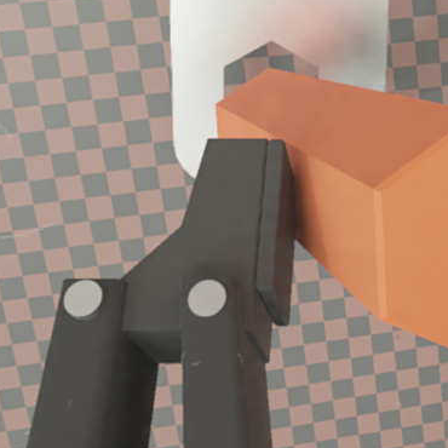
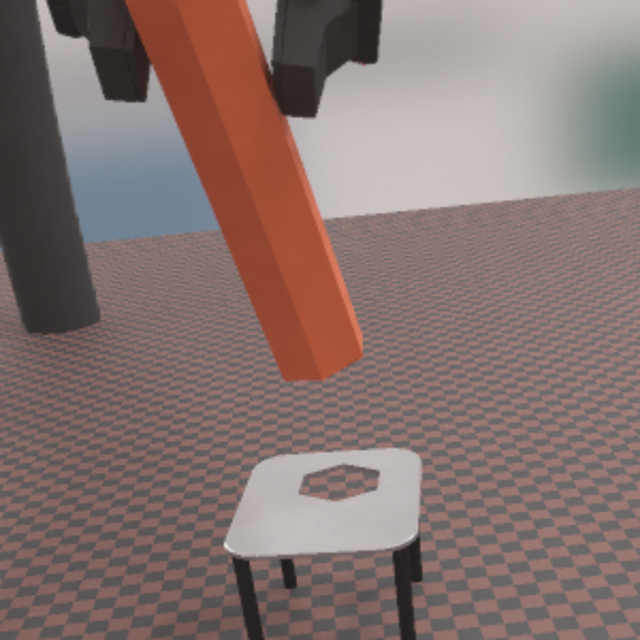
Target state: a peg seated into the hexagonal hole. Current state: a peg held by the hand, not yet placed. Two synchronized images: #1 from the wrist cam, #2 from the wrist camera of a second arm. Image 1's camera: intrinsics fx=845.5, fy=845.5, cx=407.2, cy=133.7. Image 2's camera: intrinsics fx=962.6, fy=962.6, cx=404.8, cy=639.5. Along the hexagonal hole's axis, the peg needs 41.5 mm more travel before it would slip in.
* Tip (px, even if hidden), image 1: [272, 131]
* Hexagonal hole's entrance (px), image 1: [271, 93]
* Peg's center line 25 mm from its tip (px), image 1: [298, 144]
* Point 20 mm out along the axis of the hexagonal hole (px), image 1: [271, 110]
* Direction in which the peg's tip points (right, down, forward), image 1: [-0.37, -0.12, 0.92]
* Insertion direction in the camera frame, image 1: [-0.16, -0.26, 0.95]
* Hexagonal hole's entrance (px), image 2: [339, 482]
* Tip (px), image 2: [324, 360]
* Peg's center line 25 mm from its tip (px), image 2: [295, 284]
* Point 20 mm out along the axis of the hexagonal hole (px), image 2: [332, 425]
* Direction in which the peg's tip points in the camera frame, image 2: [0.29, 0.72, 0.63]
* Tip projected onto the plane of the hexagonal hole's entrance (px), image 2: [339, 482]
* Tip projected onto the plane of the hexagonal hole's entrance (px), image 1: [271, 93]
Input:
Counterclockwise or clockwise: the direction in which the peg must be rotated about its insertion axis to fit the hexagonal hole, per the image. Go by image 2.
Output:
clockwise
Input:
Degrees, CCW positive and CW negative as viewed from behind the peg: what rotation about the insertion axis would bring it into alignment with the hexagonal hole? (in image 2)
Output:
-3°
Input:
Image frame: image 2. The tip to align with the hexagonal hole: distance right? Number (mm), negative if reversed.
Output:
0.0
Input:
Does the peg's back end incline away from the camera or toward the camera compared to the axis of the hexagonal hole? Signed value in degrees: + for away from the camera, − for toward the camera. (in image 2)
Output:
-6
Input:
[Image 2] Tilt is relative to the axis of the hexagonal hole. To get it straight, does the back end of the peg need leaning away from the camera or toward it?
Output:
Away from the camera
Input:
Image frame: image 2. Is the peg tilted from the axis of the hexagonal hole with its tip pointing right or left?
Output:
Right
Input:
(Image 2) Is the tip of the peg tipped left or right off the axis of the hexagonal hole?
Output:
Right
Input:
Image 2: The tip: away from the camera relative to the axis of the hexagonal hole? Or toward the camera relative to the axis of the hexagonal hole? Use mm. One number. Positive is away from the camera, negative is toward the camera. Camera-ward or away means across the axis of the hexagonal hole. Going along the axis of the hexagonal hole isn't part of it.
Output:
0.0
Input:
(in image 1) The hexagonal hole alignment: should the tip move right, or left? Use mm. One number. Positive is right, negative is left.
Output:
0.0
